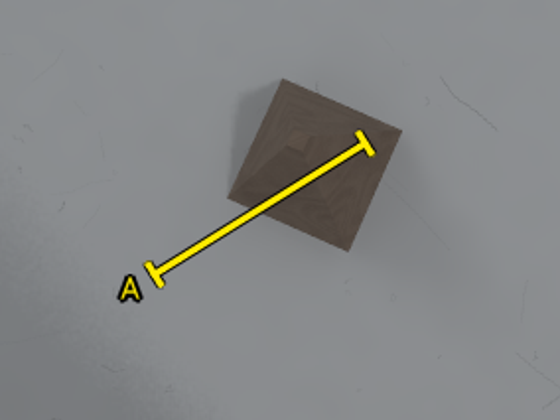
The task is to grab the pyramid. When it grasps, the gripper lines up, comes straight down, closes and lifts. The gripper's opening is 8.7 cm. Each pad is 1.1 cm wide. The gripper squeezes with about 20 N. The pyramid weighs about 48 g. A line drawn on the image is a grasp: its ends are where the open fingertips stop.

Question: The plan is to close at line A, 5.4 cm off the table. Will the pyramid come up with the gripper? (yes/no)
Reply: no
